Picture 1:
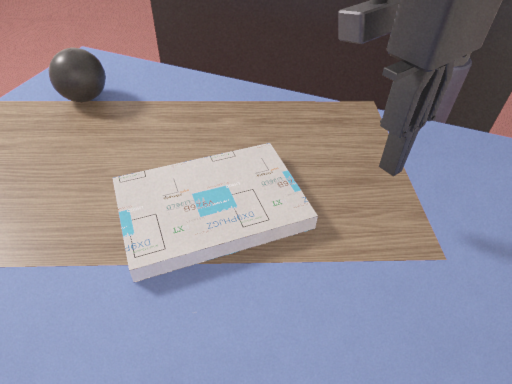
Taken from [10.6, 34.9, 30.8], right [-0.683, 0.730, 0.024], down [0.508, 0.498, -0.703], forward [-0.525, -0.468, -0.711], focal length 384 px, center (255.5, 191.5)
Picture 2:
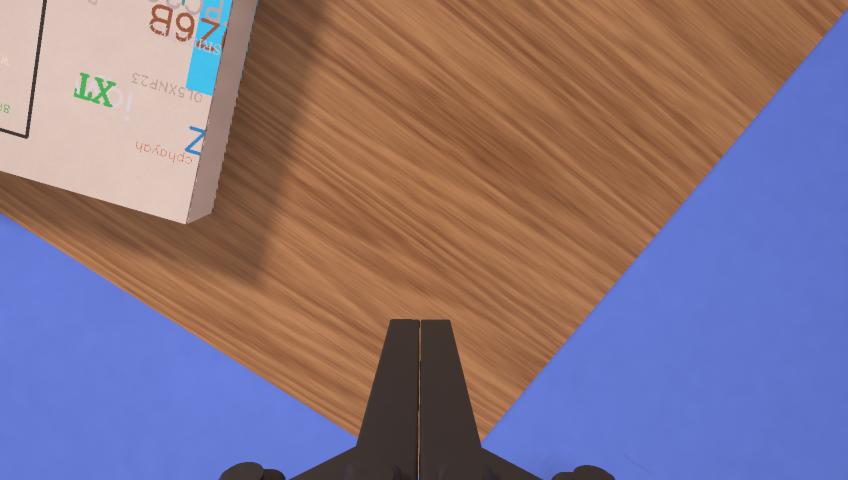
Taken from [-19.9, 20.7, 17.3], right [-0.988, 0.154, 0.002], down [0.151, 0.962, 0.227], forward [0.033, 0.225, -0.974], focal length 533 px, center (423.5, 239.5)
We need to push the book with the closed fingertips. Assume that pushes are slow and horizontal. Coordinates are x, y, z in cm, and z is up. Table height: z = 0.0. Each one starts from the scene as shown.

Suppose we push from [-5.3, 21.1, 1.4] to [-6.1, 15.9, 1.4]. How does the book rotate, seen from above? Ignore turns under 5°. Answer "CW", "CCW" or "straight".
straight

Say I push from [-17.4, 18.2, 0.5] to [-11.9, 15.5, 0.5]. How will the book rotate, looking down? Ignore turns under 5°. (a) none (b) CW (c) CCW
a

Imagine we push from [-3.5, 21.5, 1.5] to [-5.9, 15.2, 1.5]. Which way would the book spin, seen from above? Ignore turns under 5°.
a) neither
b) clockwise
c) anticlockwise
a

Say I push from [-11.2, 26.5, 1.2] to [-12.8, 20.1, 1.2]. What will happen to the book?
It slides, and turns counterclockwise by about 15° (seen from above).

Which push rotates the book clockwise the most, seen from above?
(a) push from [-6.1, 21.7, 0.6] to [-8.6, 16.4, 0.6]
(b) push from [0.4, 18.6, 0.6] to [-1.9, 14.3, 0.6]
(b)

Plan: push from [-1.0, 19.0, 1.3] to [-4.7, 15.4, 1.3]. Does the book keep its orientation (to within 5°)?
Yes.

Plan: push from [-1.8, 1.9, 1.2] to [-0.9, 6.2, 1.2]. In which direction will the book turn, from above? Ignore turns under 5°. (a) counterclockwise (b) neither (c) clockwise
a

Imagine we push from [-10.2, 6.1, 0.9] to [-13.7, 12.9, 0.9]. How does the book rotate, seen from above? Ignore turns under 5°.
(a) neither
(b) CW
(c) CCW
b

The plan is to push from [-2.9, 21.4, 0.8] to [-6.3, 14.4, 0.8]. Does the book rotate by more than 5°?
No.
